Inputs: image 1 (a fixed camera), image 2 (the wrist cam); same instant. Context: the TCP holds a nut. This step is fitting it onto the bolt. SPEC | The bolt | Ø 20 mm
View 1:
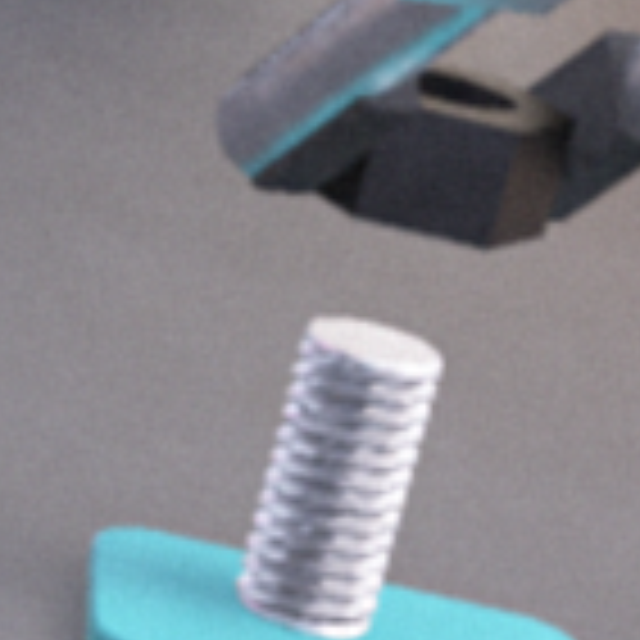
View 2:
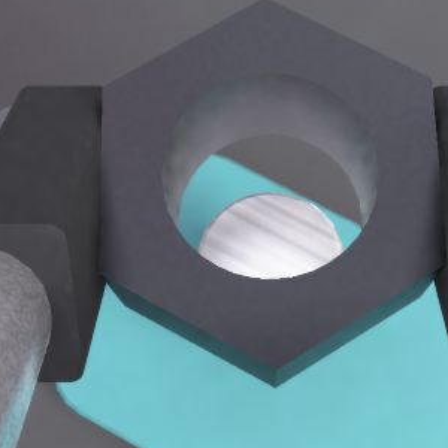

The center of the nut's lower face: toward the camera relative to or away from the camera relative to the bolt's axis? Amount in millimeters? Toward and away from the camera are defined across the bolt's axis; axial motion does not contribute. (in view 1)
0 mm
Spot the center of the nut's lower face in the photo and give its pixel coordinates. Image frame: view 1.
(412, 206)
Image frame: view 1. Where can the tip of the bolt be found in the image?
(374, 342)
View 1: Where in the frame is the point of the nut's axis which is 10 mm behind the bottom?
(432, 136)
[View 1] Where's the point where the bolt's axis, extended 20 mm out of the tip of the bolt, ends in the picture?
(412, 205)
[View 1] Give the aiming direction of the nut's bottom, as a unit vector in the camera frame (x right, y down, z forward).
[-0.25, 0.92, 0.31]
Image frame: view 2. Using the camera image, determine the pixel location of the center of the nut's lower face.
(270, 220)
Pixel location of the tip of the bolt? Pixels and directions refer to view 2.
(269, 260)
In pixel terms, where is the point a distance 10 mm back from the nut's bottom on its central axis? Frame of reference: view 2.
(270, 194)
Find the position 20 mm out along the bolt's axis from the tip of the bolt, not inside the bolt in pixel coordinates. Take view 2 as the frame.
(268, 220)
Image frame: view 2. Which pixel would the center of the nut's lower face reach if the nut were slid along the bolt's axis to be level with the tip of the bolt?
(270, 260)
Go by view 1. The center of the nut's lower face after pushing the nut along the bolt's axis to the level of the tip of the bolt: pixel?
(375, 342)
